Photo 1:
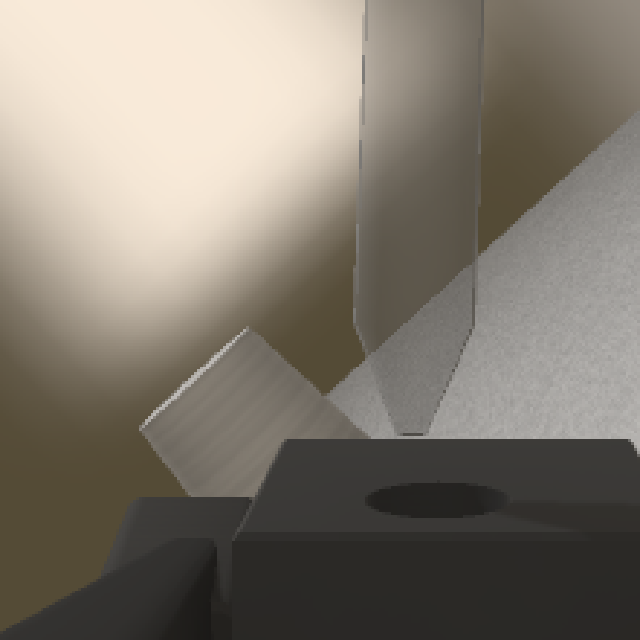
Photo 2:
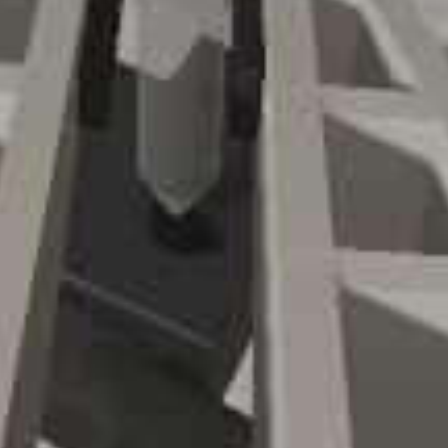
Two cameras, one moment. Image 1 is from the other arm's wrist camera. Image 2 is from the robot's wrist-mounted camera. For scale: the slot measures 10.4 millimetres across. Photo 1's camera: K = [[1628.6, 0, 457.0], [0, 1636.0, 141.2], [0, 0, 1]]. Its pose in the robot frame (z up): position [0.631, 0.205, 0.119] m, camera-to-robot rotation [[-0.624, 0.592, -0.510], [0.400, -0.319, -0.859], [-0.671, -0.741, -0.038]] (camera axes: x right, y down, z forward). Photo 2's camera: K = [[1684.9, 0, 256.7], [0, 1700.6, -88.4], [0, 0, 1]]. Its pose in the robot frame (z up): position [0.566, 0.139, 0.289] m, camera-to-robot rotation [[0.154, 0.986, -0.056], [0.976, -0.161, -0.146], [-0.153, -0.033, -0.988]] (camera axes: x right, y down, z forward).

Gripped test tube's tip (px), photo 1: [410, 434]
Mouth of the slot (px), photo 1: [437, 499]
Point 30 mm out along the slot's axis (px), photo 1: [437, 72]
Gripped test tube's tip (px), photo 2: [177, 207]
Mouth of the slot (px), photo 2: [190, 217]
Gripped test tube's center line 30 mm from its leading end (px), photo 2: [182, 30]
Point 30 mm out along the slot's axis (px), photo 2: [219, 64]
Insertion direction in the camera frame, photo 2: [-0.13, 0.65, 0.75]
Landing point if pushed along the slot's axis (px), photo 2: [174, 226]
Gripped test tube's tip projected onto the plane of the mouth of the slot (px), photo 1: [410, 495]
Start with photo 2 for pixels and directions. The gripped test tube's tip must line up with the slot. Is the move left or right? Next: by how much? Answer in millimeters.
Right, 1.6 mm
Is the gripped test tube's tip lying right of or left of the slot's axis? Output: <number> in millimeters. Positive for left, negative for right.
1.6
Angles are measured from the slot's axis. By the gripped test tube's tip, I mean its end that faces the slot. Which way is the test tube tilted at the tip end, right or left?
Right
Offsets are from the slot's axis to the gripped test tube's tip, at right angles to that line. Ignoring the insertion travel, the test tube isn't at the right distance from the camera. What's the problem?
It's too close to the camera.
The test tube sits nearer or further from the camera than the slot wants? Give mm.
Nearer, 1.5 mm.
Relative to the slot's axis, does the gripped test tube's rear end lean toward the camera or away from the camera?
Away
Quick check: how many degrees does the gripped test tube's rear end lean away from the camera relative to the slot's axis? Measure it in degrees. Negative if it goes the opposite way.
3
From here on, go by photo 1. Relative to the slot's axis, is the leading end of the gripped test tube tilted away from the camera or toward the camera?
Toward
